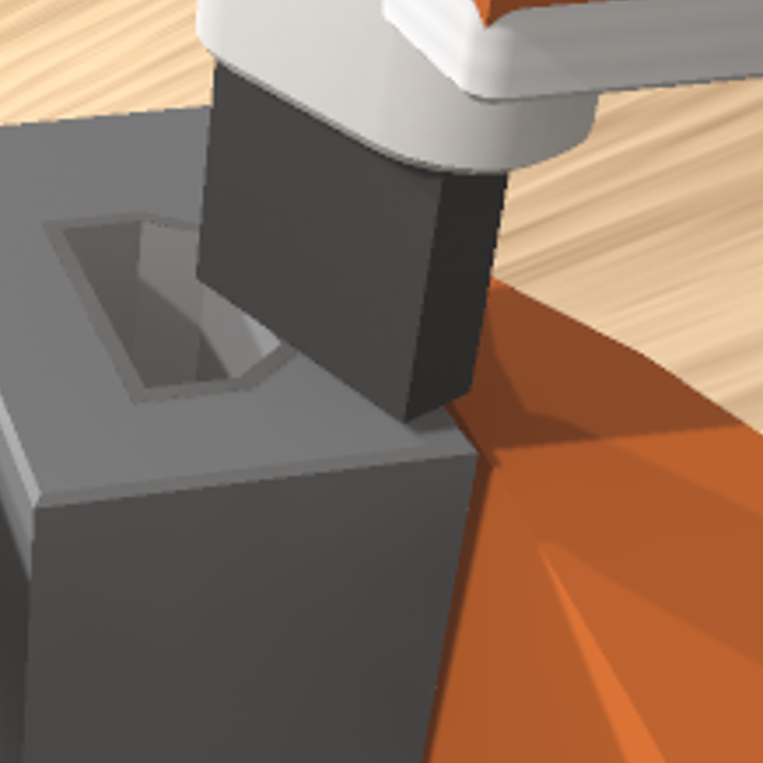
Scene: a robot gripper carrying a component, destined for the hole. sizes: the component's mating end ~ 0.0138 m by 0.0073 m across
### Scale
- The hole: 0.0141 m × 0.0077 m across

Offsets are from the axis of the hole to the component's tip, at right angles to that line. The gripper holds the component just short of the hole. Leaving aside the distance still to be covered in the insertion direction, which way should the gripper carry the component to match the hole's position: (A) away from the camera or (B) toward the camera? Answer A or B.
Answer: A
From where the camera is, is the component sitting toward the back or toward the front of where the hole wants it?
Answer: front
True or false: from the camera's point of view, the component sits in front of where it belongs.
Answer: True
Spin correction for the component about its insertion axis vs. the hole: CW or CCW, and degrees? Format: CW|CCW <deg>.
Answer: CW 22
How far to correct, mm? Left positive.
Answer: 8.6 mm
